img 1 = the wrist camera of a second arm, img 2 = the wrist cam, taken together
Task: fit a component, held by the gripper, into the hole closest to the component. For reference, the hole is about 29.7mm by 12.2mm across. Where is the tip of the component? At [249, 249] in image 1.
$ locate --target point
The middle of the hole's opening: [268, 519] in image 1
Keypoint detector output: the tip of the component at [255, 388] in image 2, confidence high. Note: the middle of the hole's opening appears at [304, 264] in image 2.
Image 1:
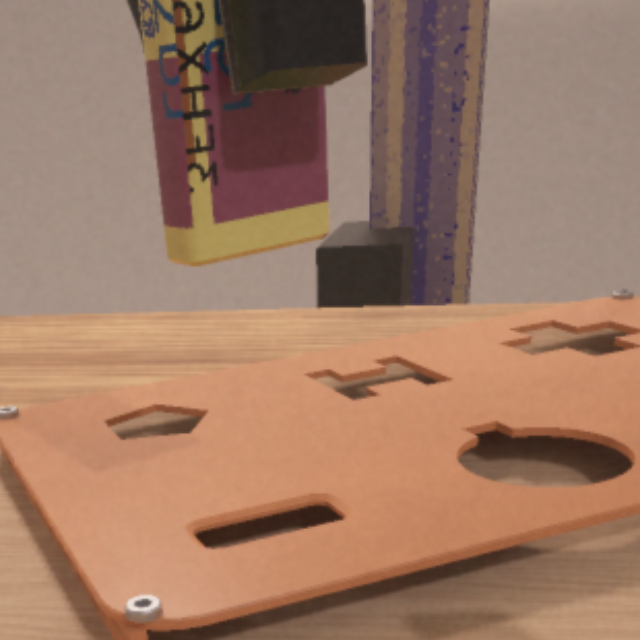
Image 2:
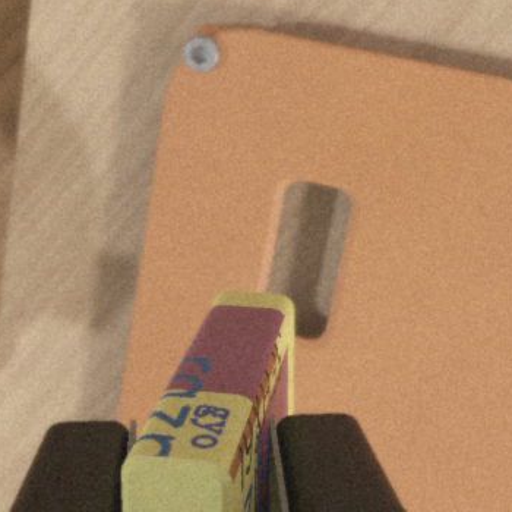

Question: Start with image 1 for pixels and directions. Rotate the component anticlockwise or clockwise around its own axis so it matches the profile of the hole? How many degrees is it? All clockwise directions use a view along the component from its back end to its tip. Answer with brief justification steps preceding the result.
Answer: Across its tip, its midline runs from [182, 264] to [312, 236]
Matched to the hole, that would run from [177, 263] to [319, 237]
So it's rolled about 10° anticlockwise
So: clockwise, 10°
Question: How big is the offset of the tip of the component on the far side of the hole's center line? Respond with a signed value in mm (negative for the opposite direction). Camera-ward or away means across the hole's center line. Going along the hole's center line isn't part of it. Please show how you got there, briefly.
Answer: Image 1: tip at [249, 249], hole at [268, 519]
Image 2: tip at [255, 388], hole at [304, 264]
Let g be the gap along the axis, d the offset away from image 1's camera, and s the offset to the right in image 1
s ≈ -1.1 mm
In image 1 it looks 45.0 mm out along the axis: 0.92 g + 0.4 d = 45.0
In image 2 it looks -0.1 mm across the axis (right is positive): 0.97 d - 0.23 s = -0.1
Solving: g = 49.1 mm, d = -0.4 mm
So: -0.4
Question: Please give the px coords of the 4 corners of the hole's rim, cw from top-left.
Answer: [187, 524], [323, 493], [351, 514], [209, 547]
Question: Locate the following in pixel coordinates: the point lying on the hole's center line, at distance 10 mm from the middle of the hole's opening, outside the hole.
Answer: [266, 471]
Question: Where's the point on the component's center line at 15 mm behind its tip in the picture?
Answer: [242, 148]
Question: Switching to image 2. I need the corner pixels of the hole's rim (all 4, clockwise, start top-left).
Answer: [285, 178], [355, 193], [322, 346], [257, 330]
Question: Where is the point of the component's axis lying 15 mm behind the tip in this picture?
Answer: [233, 447]
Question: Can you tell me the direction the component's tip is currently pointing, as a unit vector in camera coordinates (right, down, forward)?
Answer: [0.21, -0.24, 0.95]
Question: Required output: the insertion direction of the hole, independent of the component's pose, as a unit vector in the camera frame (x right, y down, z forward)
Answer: [0.22, -0.26, 0.94]
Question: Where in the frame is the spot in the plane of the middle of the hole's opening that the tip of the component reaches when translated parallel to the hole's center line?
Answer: [306, 257]
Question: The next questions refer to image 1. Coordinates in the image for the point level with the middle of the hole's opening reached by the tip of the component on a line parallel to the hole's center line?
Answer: [263, 520]
